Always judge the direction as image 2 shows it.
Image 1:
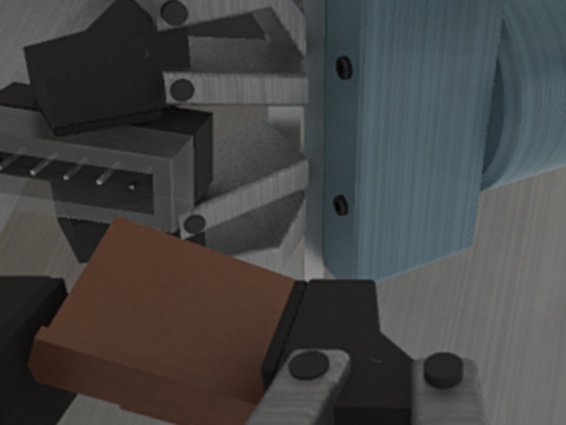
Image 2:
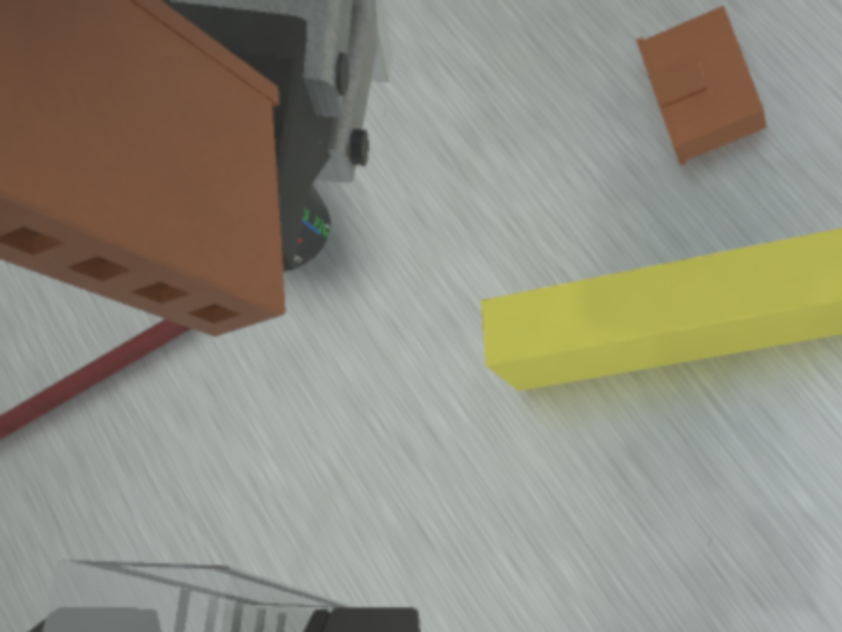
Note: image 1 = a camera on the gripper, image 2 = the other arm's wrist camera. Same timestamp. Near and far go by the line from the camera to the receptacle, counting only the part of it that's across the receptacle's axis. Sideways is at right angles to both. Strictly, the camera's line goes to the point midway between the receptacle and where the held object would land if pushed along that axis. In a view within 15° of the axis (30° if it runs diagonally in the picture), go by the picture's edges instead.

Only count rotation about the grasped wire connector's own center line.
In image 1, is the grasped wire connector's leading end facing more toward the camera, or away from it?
away

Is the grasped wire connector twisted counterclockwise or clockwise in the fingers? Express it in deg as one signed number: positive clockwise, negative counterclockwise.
-27

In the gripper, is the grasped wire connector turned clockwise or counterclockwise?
counterclockwise
